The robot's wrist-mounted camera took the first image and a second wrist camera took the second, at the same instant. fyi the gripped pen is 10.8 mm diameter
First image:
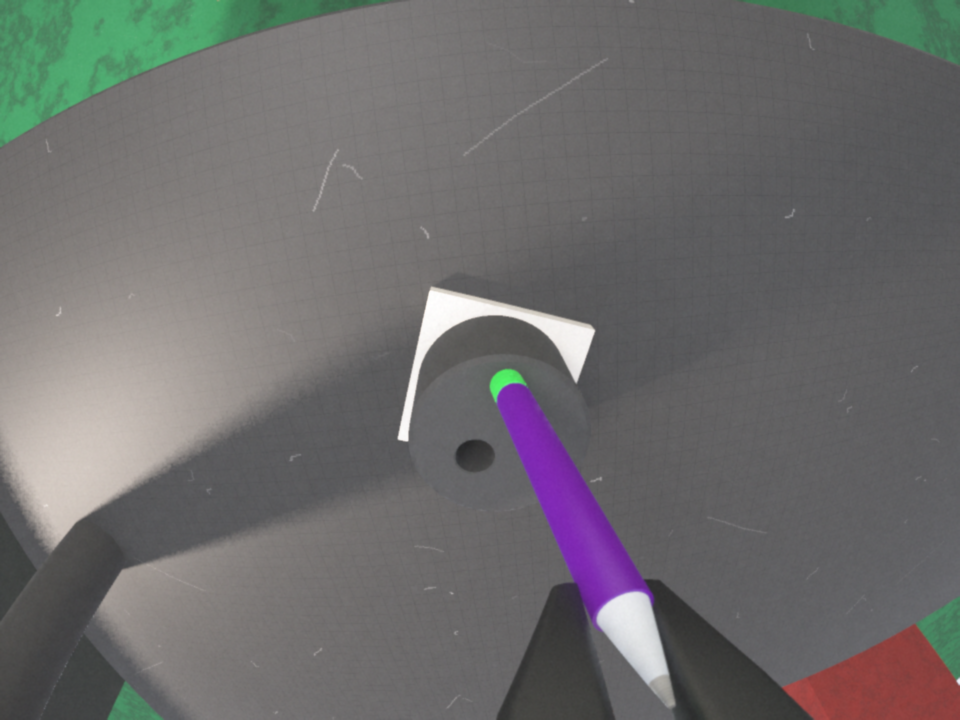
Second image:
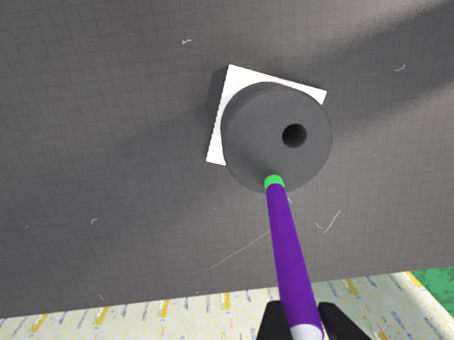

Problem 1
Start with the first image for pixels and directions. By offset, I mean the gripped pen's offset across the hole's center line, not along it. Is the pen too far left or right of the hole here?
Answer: right
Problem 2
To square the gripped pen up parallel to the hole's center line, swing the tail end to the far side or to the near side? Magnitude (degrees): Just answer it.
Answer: far side, 1°
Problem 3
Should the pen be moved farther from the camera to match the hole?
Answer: Yes
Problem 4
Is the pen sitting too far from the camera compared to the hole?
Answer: No
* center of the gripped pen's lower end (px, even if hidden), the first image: (506, 383)
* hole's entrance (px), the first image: (475, 457)
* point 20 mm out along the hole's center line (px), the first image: (477, 492)
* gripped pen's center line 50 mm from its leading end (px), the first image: (550, 468)
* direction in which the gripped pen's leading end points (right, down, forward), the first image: [-0.16, -0.35, 0.92]
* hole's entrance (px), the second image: (294, 136)
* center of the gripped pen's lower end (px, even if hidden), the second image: (273, 182)
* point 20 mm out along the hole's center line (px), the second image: (305, 146)
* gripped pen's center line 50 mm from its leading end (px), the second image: (283, 234)
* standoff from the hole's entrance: 1 mm
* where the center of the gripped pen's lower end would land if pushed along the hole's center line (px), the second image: (273, 181)
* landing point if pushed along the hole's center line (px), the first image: (506, 383)
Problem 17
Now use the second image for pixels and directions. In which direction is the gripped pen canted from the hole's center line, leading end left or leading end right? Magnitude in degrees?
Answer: right, 7°
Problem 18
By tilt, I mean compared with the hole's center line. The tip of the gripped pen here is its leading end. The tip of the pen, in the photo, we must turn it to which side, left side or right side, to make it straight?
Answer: left
